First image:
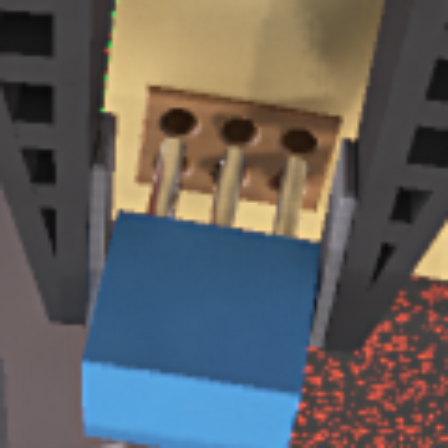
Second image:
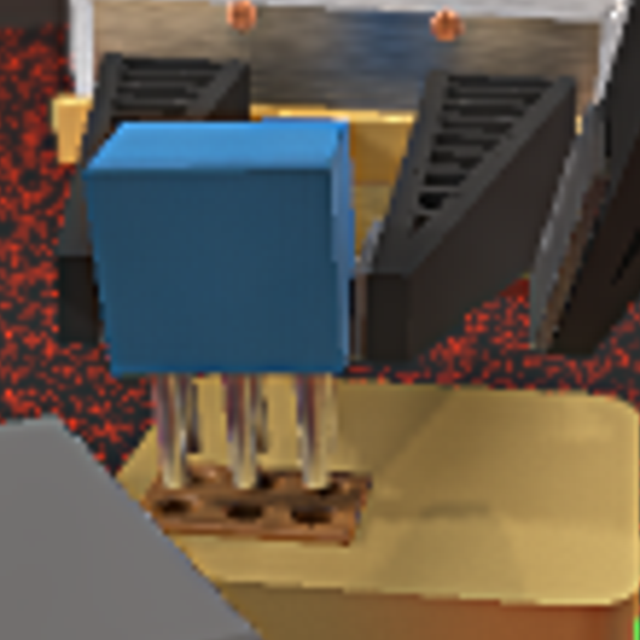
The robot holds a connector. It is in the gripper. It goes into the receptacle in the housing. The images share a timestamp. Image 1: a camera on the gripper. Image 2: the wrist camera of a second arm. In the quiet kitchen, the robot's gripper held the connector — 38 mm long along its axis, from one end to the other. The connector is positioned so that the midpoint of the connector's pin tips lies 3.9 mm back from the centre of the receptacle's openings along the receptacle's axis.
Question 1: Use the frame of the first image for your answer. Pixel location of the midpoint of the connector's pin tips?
(231, 175)
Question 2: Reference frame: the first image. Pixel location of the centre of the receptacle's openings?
(234, 154)
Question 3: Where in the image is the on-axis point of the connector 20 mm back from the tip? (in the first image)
(209, 295)
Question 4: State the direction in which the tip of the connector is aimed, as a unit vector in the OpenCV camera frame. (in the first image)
[0.10, -0.88, 0.46]
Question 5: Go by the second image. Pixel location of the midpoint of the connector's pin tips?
(252, 465)
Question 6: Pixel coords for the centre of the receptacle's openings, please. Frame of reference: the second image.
(253, 495)
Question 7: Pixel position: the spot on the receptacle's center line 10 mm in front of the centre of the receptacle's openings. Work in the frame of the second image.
(251, 415)
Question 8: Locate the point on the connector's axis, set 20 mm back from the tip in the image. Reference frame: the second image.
(235, 303)
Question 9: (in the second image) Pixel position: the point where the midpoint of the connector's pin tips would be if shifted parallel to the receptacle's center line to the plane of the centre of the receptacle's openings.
(252, 495)
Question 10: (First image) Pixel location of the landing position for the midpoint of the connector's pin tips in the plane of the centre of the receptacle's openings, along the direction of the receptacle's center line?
(234, 155)
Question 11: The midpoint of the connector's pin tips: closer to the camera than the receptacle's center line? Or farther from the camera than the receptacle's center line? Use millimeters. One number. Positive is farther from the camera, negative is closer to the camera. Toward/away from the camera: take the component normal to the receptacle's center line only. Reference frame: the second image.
-0.1
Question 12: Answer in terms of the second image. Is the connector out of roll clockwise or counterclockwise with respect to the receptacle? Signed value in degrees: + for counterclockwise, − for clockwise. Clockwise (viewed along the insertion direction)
3
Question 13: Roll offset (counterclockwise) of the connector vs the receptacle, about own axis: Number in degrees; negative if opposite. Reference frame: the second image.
3
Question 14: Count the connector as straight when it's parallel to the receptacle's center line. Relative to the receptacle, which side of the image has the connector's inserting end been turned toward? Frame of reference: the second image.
Right
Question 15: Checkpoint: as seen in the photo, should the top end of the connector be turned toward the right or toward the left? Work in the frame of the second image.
right
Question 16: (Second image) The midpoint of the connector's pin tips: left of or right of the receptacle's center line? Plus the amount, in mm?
0.1 mm left
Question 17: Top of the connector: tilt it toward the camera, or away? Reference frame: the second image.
Away
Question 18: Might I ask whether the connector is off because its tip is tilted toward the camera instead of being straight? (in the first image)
Yes
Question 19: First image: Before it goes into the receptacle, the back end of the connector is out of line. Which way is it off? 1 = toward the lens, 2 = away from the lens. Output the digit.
2
